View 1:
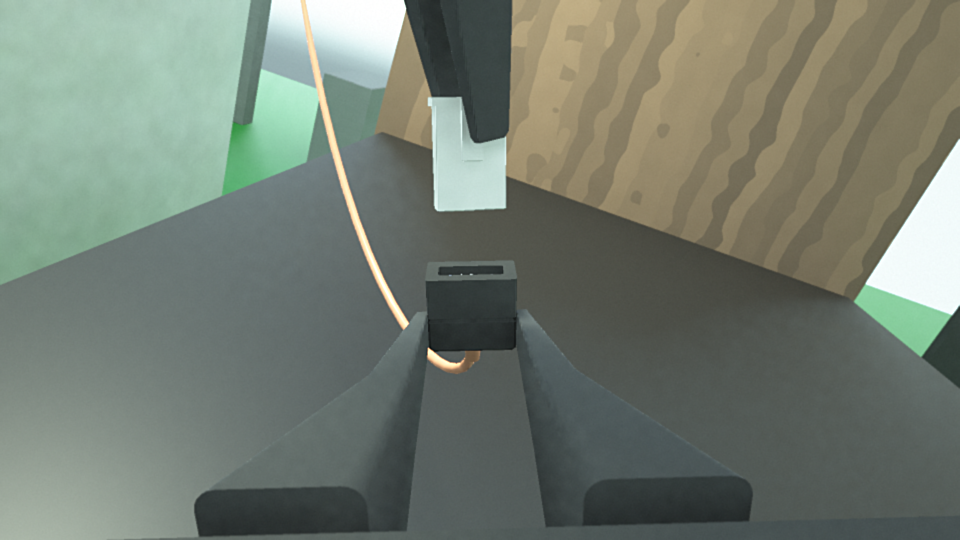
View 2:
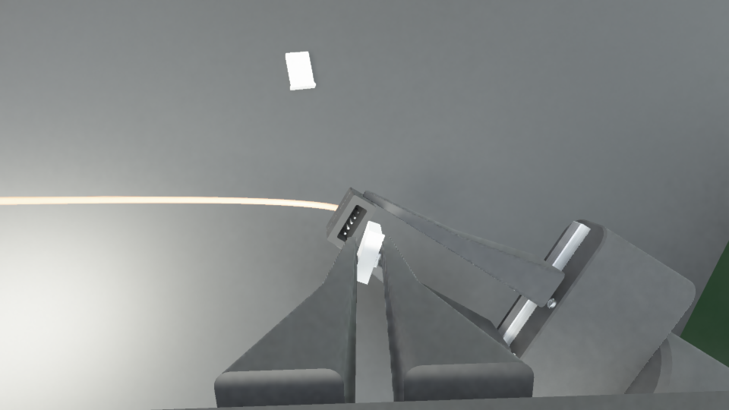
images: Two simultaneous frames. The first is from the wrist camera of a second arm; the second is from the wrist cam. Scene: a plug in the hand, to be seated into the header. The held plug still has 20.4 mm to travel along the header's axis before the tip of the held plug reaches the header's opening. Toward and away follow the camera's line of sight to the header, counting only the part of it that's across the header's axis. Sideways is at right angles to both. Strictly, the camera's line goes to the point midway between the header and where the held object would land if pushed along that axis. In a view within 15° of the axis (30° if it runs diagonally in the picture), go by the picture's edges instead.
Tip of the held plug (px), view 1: (470, 208)
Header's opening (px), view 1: (471, 270)
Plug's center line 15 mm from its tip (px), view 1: (469, 150)
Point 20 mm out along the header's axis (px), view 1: (469, 203)
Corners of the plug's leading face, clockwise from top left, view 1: (434, 208), (500, 205), (506, 208), (437, 212)
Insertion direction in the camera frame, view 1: [0.01, 0.91, 0.42]
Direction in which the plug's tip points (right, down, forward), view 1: [0.01, 0.96, 0.29]
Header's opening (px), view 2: (351, 223)
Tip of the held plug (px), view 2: (367, 241)
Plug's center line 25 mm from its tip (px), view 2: (368, 255)
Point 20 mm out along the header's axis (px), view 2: (356, 235)
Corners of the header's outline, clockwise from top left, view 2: (356, 204), (367, 210), (347, 243), (336, 237)
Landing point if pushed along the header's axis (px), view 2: (362, 229)
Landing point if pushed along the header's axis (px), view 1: (471, 279)

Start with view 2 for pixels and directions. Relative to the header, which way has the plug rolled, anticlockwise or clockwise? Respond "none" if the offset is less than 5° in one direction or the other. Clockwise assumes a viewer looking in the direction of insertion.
Anticlockwise

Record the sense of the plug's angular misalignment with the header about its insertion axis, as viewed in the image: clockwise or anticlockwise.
anticlockwise

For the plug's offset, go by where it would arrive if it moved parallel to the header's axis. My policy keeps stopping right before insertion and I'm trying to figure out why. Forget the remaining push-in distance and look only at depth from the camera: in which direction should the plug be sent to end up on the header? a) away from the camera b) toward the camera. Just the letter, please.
b

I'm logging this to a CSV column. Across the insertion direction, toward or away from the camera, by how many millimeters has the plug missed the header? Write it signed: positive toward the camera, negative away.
-4.6

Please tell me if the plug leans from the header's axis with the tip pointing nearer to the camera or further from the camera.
Further

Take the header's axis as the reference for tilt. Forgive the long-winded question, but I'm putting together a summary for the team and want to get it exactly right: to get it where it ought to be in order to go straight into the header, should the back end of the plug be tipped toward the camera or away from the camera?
Away

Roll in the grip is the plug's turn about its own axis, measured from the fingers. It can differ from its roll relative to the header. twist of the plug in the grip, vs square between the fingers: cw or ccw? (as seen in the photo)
cw

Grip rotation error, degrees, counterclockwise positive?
-21°

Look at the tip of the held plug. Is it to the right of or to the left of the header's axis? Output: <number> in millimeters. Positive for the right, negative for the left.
3.6

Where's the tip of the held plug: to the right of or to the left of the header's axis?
Right

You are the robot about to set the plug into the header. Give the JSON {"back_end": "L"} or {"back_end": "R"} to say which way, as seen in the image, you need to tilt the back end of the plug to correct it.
{"back_end": "R"}

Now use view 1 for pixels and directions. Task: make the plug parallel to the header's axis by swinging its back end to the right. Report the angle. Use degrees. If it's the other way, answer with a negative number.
0

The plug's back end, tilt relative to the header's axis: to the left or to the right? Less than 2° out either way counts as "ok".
ok
